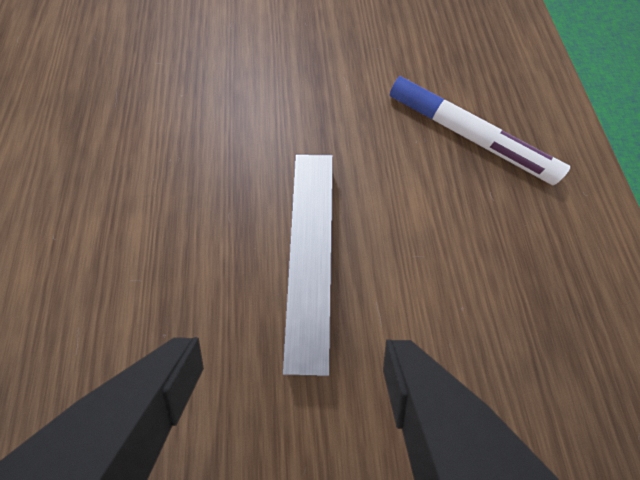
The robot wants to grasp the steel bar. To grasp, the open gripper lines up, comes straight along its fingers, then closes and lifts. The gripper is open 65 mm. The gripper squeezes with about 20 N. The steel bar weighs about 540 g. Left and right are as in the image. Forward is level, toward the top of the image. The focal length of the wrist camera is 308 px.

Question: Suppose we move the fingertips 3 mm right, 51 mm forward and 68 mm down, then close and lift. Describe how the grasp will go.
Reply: It's held firmly, and lifts cleanly.

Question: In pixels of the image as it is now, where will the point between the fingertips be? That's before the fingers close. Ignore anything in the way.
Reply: (309, 263)
